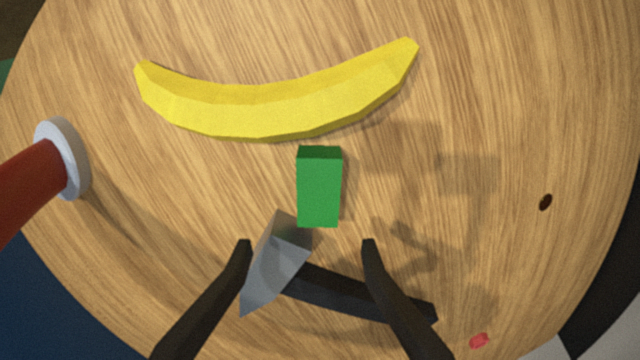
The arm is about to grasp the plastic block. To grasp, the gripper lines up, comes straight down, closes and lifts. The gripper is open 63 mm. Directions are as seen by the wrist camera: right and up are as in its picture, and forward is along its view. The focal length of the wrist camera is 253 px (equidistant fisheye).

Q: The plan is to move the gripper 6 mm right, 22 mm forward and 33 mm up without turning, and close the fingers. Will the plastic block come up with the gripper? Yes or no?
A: Yes

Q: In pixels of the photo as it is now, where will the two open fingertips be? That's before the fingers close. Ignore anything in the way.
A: (268, 189) and (365, 187)

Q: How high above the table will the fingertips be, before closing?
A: 18 mm

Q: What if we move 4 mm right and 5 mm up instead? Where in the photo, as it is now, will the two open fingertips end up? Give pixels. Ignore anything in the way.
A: (258, 238) and (367, 238)
